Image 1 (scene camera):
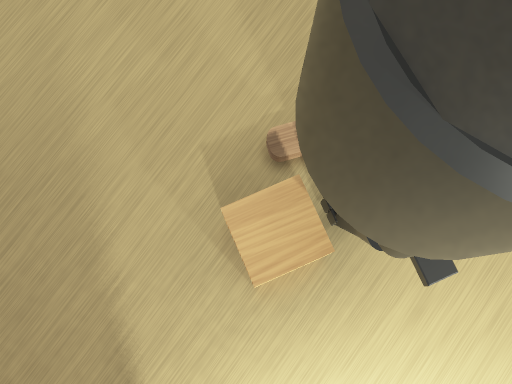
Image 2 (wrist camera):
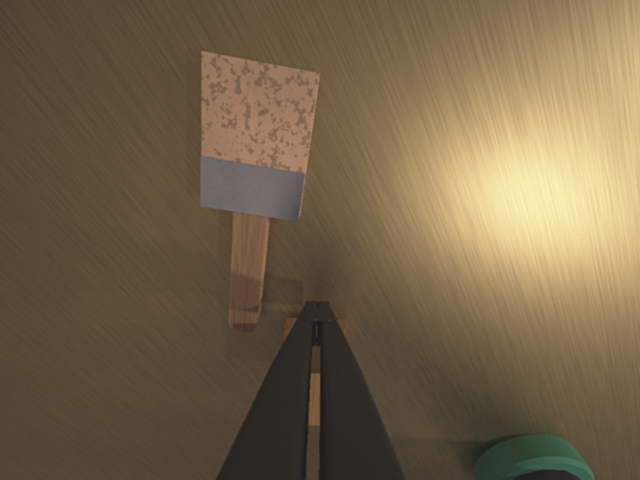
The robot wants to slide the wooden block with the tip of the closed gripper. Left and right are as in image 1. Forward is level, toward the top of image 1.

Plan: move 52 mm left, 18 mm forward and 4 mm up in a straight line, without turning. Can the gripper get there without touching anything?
No
